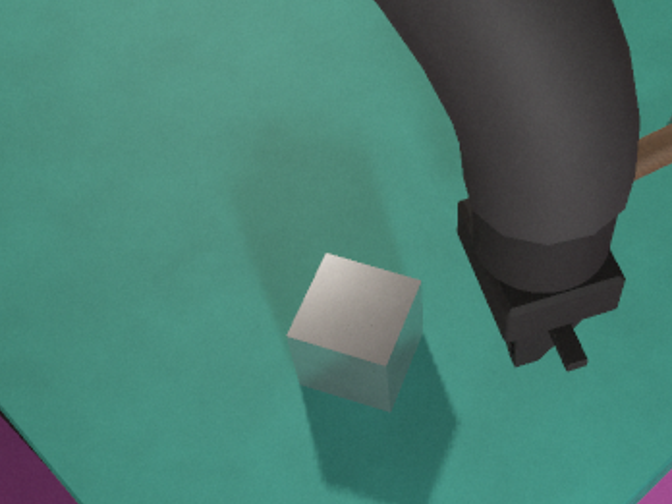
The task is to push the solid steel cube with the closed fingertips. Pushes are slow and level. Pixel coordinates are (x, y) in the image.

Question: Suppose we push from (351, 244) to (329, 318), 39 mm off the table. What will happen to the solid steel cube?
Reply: It slides, and turns counterclockwise by about 40° (seen from above).
